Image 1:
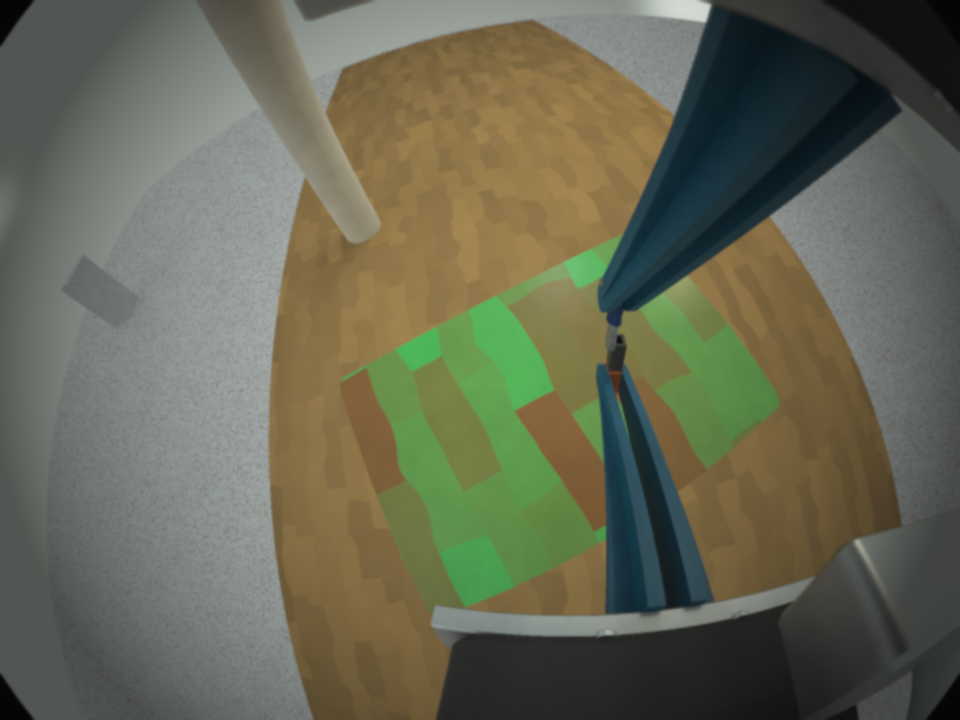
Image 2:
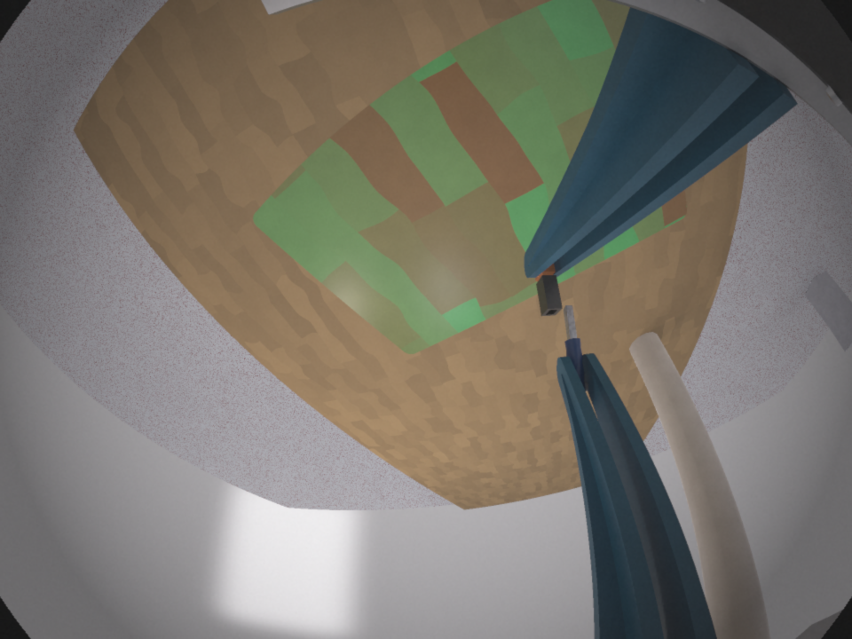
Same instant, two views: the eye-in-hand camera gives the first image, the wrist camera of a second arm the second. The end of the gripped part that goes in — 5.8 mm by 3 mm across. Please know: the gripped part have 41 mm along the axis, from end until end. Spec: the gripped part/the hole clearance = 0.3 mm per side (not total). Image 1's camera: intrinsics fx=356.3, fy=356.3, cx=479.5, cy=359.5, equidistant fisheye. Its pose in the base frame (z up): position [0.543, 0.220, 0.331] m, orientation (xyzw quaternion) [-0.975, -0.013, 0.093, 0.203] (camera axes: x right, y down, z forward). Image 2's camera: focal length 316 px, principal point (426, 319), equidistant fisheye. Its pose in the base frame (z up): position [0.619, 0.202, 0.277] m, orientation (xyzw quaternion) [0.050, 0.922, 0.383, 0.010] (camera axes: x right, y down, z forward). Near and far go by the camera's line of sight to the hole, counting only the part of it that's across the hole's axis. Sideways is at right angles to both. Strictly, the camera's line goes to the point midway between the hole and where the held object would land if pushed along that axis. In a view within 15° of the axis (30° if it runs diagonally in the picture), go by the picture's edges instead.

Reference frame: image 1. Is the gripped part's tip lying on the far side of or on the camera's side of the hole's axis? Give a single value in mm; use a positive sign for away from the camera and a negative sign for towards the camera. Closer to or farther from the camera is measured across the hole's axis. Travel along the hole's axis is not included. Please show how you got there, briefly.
Image 1: leading end at (609, 347), hole at (618, 339)
Image 2: leading end at (567, 307), hole at (551, 312)
Let g be the gap along the axis, d the offset away from image 1's camera, and s the offset to the right in image 1
s ≈ -3.5 mm
In image 1 it looks -3.8 mm out along the axis: 0.82 g + 0.57 d + 0.01 s = -3.8
In image 2 it looks 6.7 mm across the axis (right is positive): -0.57 d - 0.82 s = 6.7
Solving: g = 0.1 mm, d = -6.7 mm
Answer: -6.7
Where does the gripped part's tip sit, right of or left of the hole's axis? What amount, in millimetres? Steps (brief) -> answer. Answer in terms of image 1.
Leading end at (609, 347), hole at (618, 339)
Gap along the axis ≈ 0.2 mm
Pushed straight in, it lands at (609, 347)
Its miss has a component of 7.9 px left
Scale that way ≈ 2.28 px/mm
Offset = 7.9 / 2.28 = 3.5 mm
Answer: left, 3.5 mm
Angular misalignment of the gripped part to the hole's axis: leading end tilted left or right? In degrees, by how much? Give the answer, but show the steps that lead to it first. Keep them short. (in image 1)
Leading end at (609, 347)
10 mm back along its center line: (612, 327)
If it were straight, that would be at (611, 327)
The difference has a component of 0.6 px right
At about 2.41 px/mm, that's 0.6 / 2.41 = 0.2 mm
Its back end leans asin(0.2 / 10) = 1° that way, so its leading end points left
Answer: left, 1°
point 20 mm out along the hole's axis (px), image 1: (624, 299)
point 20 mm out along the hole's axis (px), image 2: (558, 361)
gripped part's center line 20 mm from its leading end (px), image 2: (574, 358)
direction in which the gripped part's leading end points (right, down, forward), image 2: [-0.01, -0.95, 0.30]
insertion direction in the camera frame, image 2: [-0.04, -0.95, 0.30]
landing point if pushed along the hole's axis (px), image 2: (567, 306)
